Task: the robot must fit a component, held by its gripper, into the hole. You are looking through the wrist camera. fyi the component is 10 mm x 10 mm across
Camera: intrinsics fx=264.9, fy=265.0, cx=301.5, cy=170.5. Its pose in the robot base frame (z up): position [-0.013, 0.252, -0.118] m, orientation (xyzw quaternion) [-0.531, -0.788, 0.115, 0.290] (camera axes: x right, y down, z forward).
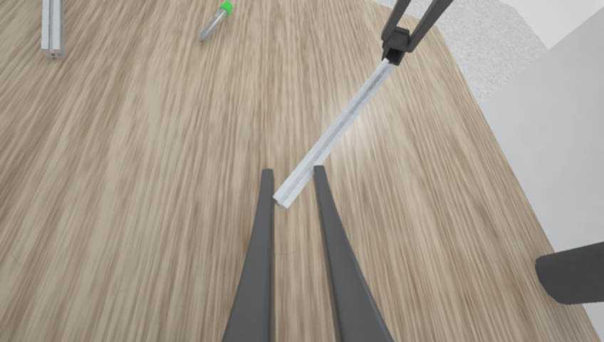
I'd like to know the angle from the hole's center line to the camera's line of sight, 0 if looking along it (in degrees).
27.6°
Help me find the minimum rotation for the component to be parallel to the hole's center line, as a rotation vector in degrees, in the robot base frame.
[0, -13, 16]
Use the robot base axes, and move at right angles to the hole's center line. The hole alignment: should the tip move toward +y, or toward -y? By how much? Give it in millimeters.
+y, 3.6 mm
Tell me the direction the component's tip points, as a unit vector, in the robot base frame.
[-0.94, 0.27, 0.22]
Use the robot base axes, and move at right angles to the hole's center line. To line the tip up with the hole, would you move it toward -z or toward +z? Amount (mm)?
+z, 2.2 mm
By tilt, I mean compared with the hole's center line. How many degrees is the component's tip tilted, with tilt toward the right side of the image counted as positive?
20.3°
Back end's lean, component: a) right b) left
b
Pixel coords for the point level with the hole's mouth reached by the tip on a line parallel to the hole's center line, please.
[388, 55]
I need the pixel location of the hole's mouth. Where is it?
[393, 55]
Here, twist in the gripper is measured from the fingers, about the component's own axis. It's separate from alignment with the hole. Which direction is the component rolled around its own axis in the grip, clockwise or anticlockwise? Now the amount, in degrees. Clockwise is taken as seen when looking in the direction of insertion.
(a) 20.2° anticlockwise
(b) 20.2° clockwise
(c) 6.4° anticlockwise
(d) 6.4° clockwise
b
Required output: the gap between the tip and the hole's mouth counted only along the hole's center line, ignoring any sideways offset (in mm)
16.4 mm
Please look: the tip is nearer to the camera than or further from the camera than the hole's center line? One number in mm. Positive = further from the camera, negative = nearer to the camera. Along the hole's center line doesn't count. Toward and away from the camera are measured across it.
0.3
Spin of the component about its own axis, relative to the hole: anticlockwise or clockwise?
Clockwise
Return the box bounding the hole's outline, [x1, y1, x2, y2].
[384, 47, 403, 63]
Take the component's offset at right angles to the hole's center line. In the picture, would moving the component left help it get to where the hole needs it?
No
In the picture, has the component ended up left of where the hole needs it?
Yes
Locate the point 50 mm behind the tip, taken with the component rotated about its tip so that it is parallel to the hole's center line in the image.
[380, 108]
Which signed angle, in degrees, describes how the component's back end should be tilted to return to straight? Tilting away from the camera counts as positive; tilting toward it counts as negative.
-4.6°
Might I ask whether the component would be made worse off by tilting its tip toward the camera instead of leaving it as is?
Yes
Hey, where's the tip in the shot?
[386, 66]
